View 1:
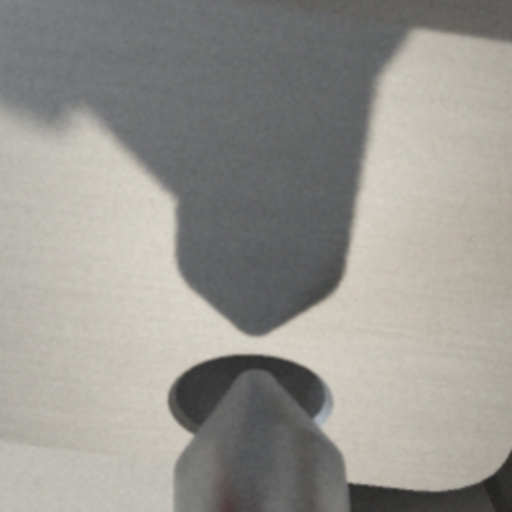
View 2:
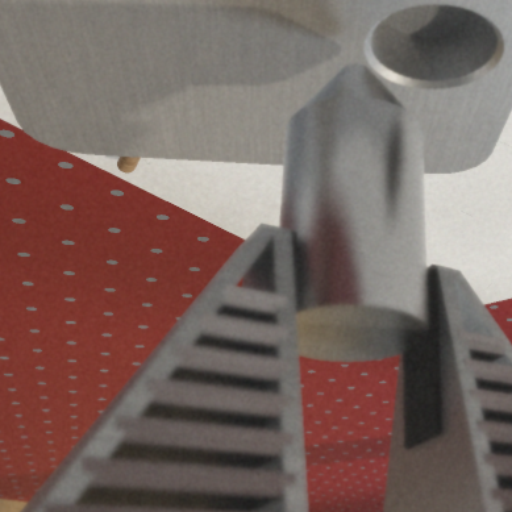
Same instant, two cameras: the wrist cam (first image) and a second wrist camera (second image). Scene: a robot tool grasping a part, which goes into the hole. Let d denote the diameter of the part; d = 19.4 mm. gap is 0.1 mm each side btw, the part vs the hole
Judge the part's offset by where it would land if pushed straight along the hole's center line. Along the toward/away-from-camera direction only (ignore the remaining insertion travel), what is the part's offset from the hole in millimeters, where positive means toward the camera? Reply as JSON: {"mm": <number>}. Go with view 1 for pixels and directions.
{"mm": 11.9}
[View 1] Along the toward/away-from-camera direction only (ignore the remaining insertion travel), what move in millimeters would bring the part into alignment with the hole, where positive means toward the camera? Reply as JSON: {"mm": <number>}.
{"mm": -11.9}
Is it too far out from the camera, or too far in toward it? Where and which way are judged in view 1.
Too far in toward the camera, 11.9 mm.
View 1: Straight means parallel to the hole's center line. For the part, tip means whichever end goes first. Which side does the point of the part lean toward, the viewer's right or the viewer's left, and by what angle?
The viewer's left, 3°
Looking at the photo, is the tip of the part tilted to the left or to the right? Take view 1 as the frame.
To the left.
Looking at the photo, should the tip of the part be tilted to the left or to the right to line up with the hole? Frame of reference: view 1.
To the right.
